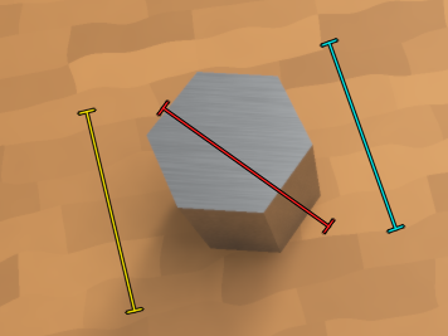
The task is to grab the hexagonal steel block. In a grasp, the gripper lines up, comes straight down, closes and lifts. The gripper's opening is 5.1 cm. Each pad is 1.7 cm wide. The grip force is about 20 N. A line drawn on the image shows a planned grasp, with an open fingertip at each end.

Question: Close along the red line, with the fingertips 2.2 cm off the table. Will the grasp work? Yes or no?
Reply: Yes
